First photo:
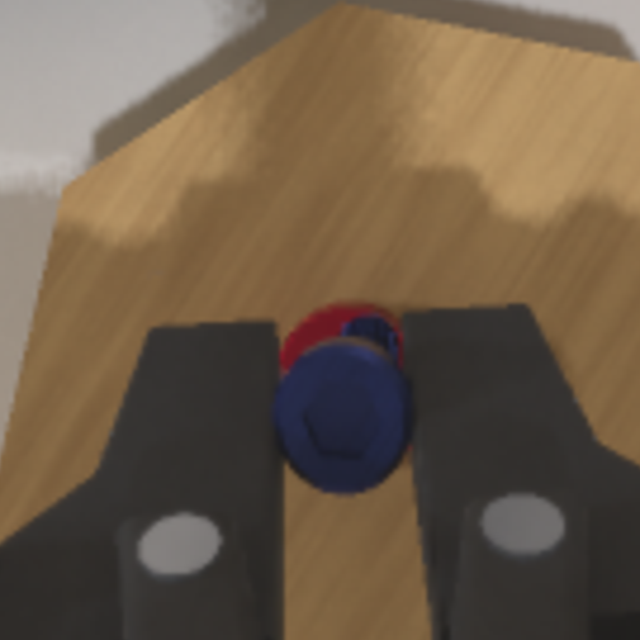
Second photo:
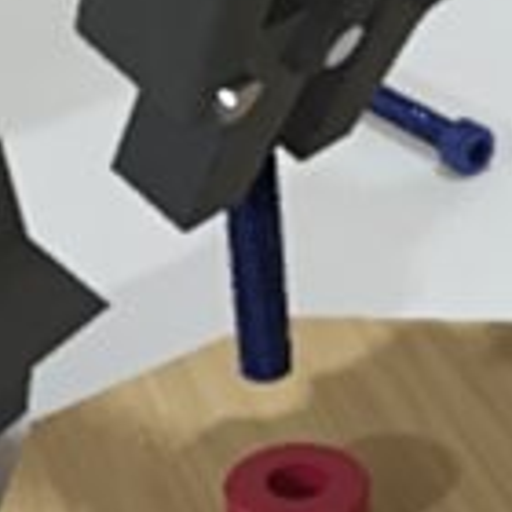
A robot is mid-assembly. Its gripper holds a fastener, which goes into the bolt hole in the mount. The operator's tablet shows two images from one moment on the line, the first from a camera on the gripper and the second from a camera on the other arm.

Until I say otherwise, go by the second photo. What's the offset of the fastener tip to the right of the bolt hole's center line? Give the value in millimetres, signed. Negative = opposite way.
-3
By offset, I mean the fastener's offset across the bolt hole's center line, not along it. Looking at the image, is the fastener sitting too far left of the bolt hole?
Yes
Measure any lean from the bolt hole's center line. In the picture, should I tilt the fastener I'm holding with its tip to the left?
Yes
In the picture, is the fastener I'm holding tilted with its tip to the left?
No
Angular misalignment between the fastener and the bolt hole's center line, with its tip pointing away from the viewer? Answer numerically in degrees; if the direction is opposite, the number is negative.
1
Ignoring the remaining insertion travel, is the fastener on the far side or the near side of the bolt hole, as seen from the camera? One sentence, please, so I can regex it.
It is on the far side.
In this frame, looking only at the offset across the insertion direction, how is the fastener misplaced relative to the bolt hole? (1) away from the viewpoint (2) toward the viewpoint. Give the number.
1
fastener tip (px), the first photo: (369, 347)
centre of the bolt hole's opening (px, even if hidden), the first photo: (350, 390)
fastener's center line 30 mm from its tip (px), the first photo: (350, 397)
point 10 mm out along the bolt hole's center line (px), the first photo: (348, 408)
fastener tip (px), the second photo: (266, 369)
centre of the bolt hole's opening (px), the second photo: (297, 481)
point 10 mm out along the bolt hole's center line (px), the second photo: (294, 402)
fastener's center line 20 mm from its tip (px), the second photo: (252, 205)
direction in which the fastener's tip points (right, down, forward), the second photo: [0.01, 0.87, 0.50]
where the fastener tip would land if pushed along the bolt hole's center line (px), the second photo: (269, 456)
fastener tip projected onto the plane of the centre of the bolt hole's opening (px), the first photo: (369, 332)
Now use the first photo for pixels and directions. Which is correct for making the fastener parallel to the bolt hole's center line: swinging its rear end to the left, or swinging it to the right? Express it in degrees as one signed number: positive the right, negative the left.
2
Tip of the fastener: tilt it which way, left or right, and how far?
2° to the left
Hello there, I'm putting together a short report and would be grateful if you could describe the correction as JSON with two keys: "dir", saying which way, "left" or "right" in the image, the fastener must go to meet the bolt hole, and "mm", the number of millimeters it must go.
{"dir": "left", "mm": 2}
